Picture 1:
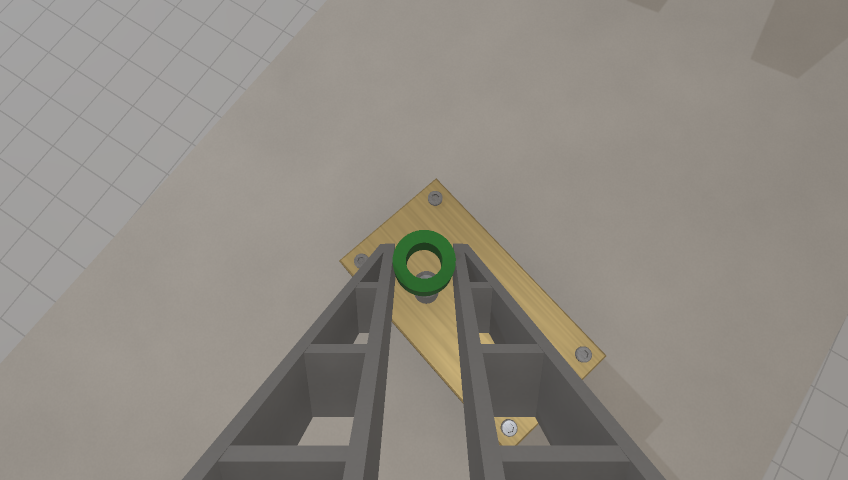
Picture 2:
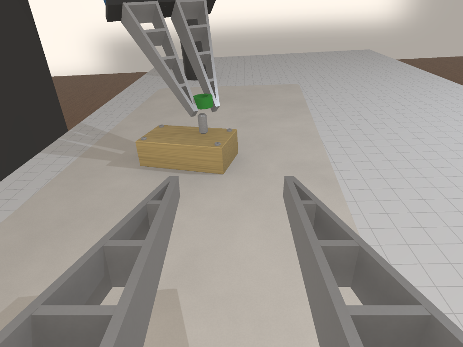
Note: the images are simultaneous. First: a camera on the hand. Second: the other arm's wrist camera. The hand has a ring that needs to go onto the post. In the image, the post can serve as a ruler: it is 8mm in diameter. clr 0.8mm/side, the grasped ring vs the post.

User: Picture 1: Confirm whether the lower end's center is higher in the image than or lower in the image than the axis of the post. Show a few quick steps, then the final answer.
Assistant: Lower end at (423, 266), post at (426, 283)
Gap along the axis ≈ 7.3 mm
Pushed straight on, it lands at (423, 271)
Its miss has a component of 12.0 px toward the top of the picture
Scale that way ≈ 3.37 px/mm
Offset = 12.0 / 3.37 = 3.6 mm
Final answer: higher

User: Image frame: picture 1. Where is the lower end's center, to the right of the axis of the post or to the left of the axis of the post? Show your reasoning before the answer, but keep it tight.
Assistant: Lower end at (423, 266), post at (426, 283)
Gap along the axis ≈ 7.3 mm
Pushed straight on, it lands at (423, 271)
Its miss has a component of 2.7 px to the left
Scale that way ≈ 3.41 px/mm
Offset = 2.7 / 3.41 = 0.8 mm
Final answer: left

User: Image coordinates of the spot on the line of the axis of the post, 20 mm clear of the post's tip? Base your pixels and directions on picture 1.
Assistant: (426, 271)

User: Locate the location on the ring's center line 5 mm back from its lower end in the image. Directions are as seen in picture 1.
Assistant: (424, 263)

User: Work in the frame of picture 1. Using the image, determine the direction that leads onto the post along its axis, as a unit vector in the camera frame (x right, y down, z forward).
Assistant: [0.00, 0.24, 0.97]

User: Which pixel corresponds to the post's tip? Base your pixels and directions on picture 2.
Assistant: (201, 114)

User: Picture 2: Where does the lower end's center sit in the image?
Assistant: (203, 106)

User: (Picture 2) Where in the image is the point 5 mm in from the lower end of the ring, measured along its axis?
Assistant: (203, 100)

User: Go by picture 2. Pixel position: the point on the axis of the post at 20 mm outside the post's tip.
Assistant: (199, 91)

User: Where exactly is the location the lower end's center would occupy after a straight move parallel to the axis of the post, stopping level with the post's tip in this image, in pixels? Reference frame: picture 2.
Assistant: (204, 114)
